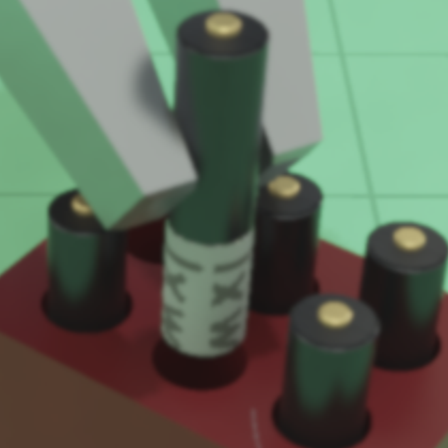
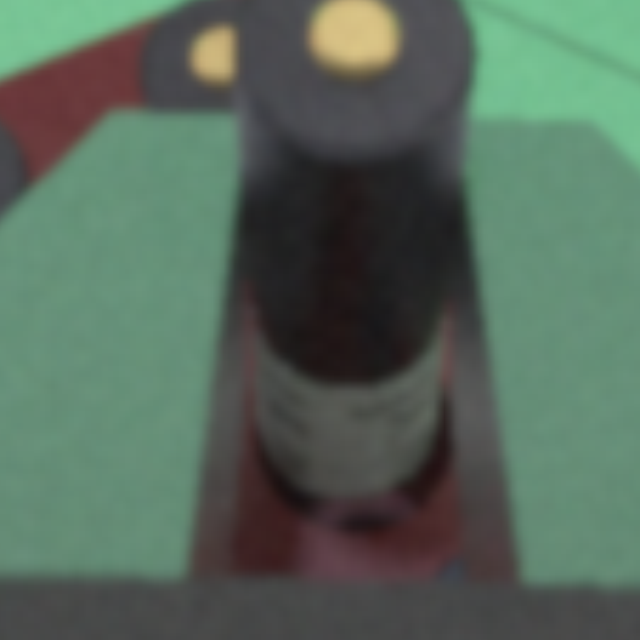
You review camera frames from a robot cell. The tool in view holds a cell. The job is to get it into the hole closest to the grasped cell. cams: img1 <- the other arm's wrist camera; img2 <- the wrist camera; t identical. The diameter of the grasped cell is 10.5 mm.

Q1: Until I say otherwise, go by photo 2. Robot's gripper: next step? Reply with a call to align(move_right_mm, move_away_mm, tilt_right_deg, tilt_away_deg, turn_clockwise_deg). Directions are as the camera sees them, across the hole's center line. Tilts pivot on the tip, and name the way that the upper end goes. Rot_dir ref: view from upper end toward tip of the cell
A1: align(0.5, 0.4, 0, 0, 0)
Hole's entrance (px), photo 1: (199, 358)
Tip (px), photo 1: (203, 330)
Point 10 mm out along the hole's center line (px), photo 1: (203, 298)
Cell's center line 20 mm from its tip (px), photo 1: (211, 204)
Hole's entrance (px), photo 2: (354, 429)
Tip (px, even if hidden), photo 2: (346, 410)
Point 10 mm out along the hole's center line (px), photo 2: (356, 369)
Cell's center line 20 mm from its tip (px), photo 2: (349, 274)
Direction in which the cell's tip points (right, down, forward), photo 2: [0.01, 0.58, 0.81]
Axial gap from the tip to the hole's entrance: 4.3 mm
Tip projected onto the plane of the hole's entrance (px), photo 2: (346, 435)
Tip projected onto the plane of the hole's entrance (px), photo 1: (201, 355)
